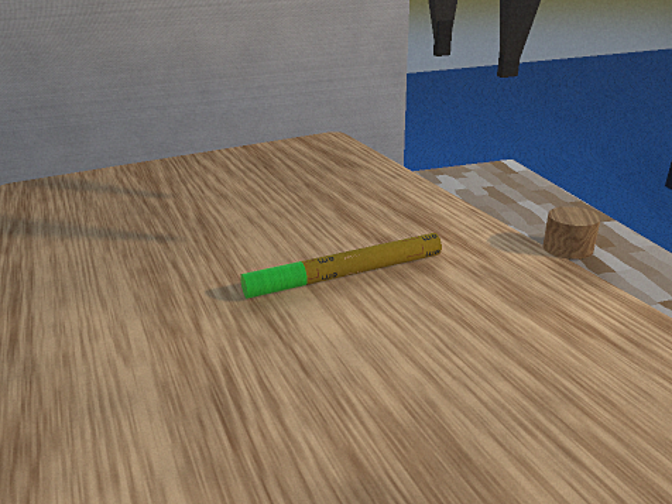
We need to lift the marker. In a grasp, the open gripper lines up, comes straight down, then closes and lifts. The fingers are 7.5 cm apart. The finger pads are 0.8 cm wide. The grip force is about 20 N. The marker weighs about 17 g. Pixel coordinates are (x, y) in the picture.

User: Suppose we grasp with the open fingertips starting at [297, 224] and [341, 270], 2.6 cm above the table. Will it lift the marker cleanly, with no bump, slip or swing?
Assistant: No.
